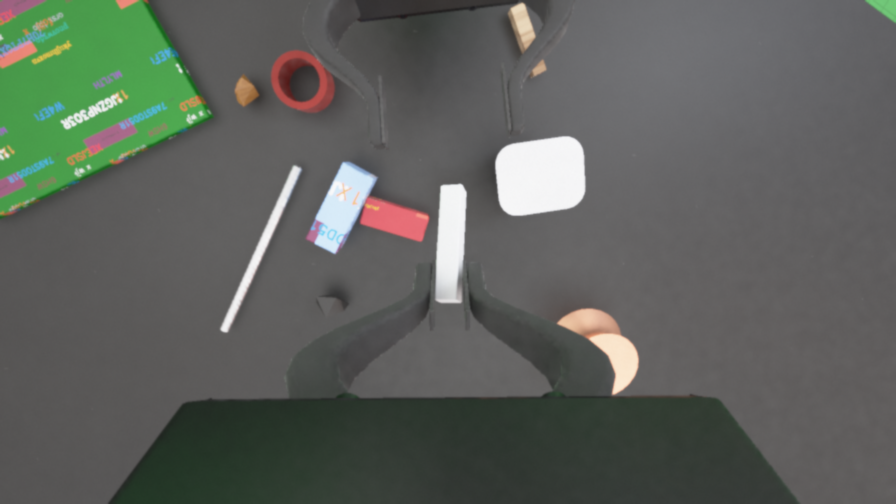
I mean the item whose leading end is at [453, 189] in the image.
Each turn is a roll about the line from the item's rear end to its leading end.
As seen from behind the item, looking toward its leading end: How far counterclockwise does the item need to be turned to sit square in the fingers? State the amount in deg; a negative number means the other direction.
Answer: -15

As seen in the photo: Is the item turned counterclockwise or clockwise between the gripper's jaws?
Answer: counterclockwise
